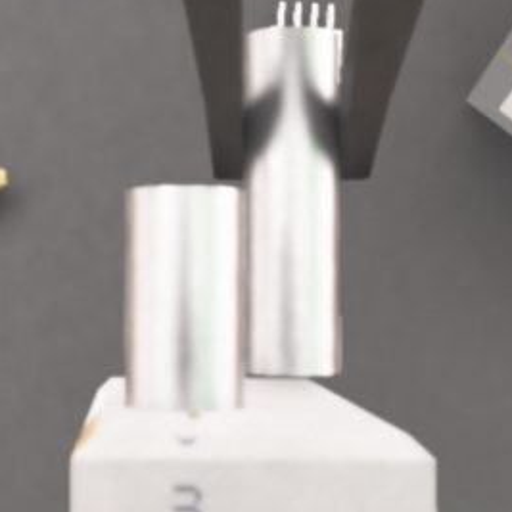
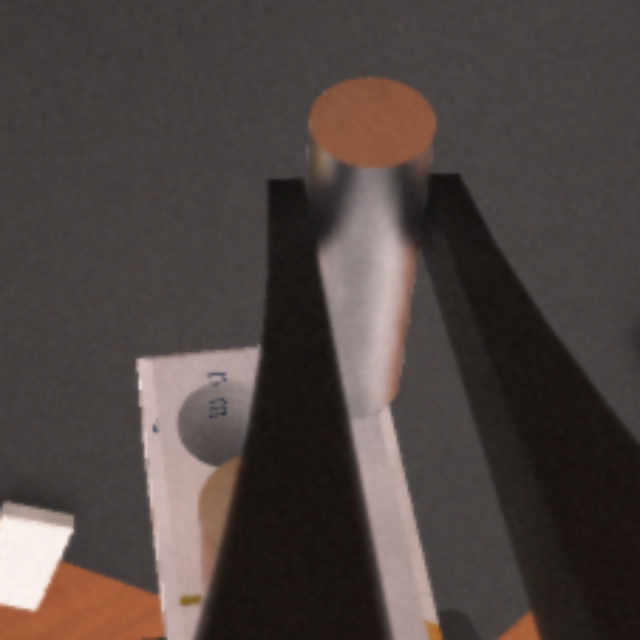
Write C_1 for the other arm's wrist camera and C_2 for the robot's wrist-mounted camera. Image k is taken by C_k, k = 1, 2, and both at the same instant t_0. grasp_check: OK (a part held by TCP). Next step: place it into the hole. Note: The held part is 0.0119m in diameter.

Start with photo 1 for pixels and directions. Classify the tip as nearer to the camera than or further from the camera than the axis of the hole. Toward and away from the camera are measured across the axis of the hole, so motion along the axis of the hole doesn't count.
further
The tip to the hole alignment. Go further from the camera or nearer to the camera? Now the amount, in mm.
nearer, 5 mm
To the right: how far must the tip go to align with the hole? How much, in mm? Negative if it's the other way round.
-14
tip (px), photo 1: (291, 371)
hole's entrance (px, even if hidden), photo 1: (176, 385)
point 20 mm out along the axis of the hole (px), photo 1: (177, 218)
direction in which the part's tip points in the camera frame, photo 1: [-0.01, 1.00, -0.06]
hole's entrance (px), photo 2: (229, 423)
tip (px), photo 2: (348, 375)
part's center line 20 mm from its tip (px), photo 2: (358, 266)
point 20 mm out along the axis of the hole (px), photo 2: (229, 318)
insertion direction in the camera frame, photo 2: [0.08, 0.62, 0.78]
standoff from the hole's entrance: 1 mm
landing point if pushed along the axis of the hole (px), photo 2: (347, 382)
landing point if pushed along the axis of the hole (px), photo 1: (291, 382)
